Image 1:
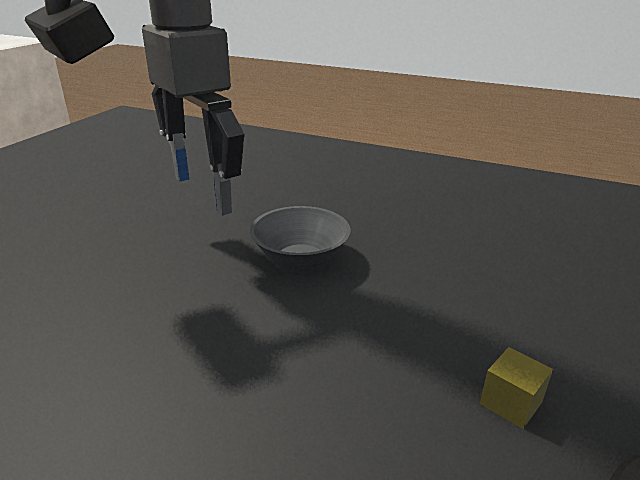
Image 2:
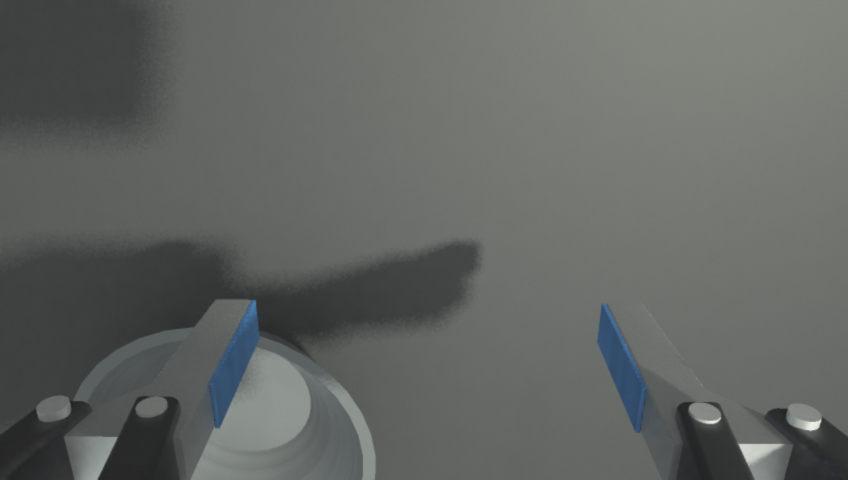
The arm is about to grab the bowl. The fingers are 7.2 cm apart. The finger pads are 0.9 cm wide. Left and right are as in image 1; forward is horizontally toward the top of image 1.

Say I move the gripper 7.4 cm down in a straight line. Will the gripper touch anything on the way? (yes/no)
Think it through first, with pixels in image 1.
Path of the gripper's tip: (202, 194) to (210, 266)
Height above the table: 5.9 cm to -1.5 cm
After 5.9 cm, a finger hits the table at (187, 238).
Answer: yes
